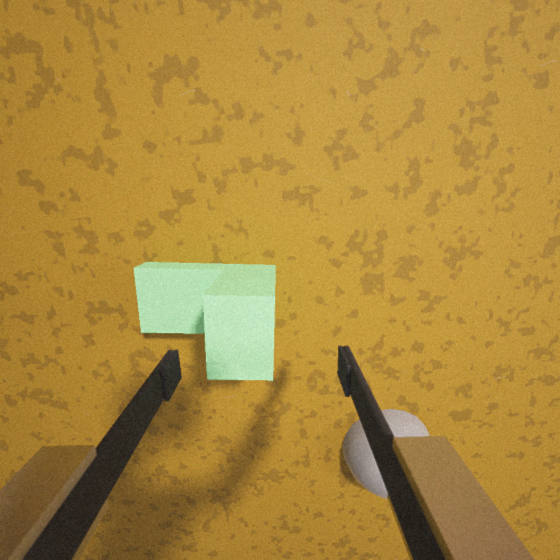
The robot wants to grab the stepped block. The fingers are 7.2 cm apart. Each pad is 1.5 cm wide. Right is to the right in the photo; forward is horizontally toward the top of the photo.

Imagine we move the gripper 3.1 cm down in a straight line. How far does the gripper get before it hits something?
All the way
